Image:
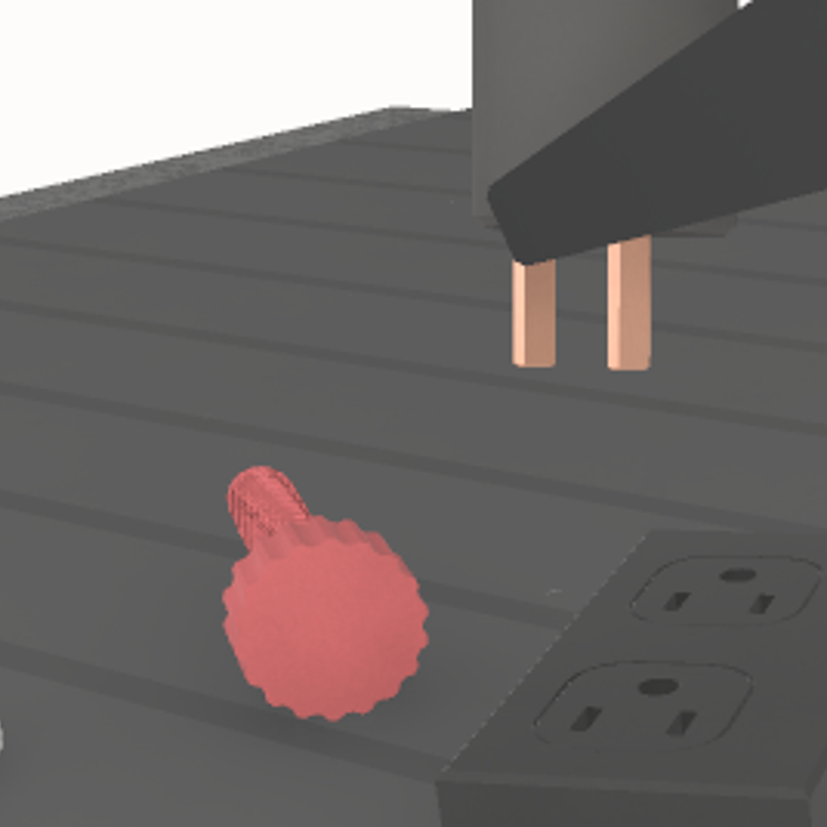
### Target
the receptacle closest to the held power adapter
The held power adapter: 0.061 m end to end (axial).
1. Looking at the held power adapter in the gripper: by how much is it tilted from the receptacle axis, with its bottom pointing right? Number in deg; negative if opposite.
-6
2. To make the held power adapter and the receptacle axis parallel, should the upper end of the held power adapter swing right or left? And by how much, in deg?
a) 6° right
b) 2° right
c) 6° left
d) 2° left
c
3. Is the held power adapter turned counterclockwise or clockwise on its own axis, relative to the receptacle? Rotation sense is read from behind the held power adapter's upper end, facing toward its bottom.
clockwise
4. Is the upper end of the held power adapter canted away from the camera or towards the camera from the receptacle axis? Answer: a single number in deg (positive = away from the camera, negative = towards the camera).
14
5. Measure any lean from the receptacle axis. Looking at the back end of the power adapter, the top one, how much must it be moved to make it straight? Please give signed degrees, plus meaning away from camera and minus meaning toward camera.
-14°
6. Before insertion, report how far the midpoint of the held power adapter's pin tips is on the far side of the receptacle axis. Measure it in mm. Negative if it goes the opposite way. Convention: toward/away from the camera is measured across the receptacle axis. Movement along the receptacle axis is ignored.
-7
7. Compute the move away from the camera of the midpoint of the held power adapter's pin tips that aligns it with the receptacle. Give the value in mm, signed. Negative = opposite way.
7
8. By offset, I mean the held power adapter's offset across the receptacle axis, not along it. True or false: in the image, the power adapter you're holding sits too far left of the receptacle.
True
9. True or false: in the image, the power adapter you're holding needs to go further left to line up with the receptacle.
False
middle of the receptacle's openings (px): (645, 704)
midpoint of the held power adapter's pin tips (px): (604, 368)
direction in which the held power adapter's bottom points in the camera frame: [-0.03, 0.98, 0.18]
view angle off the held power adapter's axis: 89°
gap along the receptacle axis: 47 mm
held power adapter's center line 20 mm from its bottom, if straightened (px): (587, 198)
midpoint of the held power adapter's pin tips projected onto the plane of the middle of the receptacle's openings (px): (639, 728)
